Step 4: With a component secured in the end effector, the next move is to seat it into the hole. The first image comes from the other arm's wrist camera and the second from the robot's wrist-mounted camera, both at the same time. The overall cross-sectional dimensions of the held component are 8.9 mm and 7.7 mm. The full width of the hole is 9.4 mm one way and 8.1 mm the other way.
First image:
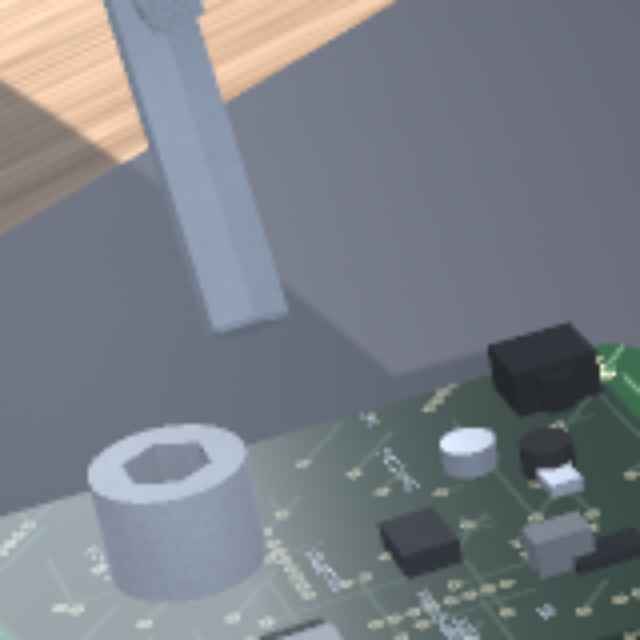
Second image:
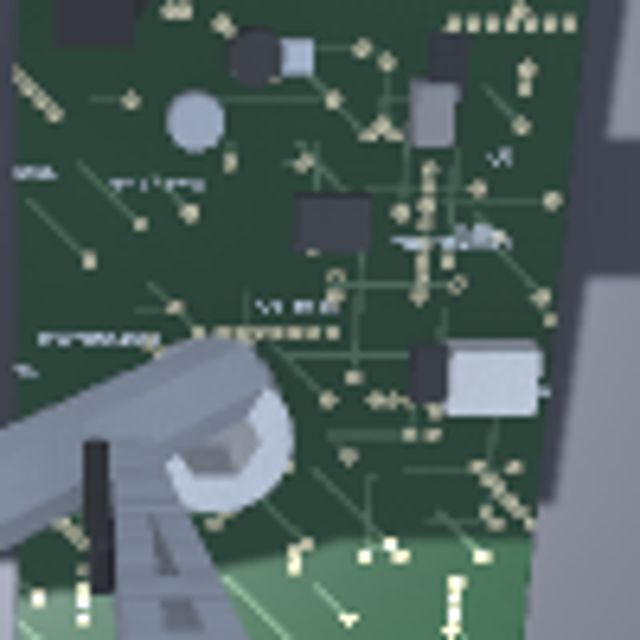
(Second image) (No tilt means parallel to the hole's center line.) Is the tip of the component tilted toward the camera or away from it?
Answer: away

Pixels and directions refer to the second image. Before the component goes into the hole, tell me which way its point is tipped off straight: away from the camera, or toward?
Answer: Away

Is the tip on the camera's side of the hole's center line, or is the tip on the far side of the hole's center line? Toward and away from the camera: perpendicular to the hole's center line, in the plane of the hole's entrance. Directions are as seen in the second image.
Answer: Camera's side

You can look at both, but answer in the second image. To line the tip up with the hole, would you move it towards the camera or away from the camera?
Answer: Away

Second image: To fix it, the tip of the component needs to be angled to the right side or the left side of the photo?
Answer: It needs to be angled to the left side.

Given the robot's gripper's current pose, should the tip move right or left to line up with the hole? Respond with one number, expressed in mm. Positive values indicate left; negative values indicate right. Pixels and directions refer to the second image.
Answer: +3.3
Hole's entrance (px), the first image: [166, 463]
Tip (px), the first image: [249, 329]
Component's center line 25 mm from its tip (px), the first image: [175, 90]
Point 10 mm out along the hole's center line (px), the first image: [146, 375]
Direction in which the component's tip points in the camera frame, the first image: [0.30, 0.96, 0.02]
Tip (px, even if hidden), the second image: [229, 375]
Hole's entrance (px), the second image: [217, 442]
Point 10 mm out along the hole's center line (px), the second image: [227, 476]
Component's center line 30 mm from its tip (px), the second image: [63, 458]
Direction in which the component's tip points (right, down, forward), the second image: [0.56, -0.26, 0.78]
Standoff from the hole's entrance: 11.7 mm
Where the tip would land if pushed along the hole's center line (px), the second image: [217, 340]
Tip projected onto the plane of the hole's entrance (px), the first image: [271, 430]
